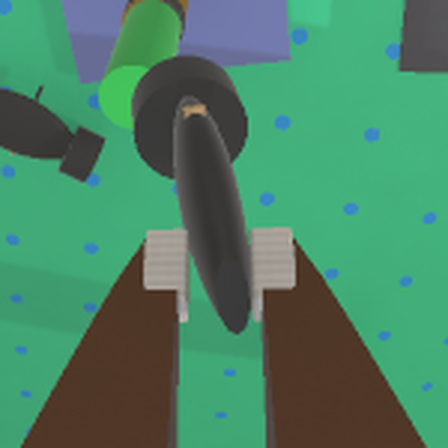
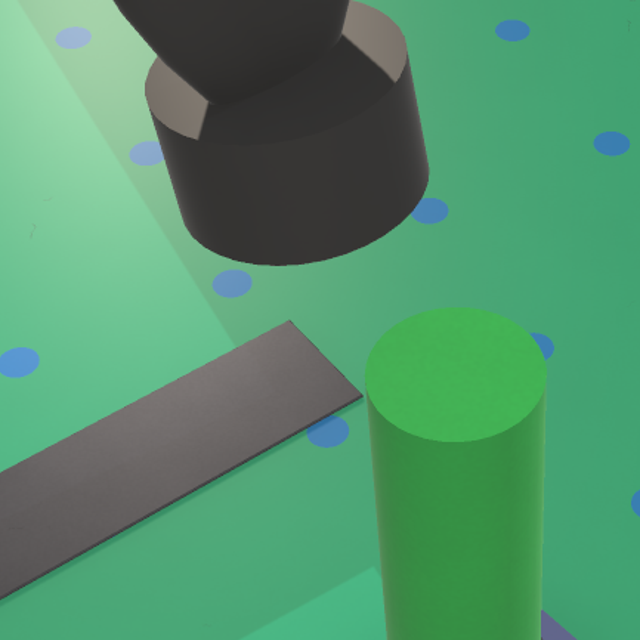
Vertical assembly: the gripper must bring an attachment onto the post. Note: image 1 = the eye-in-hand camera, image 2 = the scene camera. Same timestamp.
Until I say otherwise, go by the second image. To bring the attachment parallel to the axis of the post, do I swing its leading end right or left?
left

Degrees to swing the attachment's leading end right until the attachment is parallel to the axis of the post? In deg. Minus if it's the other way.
-6

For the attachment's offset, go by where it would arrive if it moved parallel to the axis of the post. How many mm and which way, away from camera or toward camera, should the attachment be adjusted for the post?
10 mm toward the camera.

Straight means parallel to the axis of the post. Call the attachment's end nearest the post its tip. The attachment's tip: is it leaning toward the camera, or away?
toward
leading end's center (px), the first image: (184, 104)
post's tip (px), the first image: (133, 98)
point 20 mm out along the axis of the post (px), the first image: (125, 129)
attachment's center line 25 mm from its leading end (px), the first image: (195, 147)
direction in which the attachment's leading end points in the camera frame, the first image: [-0.13, -0.57, 0.81]
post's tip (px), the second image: (455, 372)
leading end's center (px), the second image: (305, 187)
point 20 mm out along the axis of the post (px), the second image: (452, 252)
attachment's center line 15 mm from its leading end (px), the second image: (278, 75)
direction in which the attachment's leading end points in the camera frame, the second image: [0.09, 0.72, 0.69]
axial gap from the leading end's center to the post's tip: 22 mm
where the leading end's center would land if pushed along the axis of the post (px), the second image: (319, 321)
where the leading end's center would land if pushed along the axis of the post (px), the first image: (188, 71)
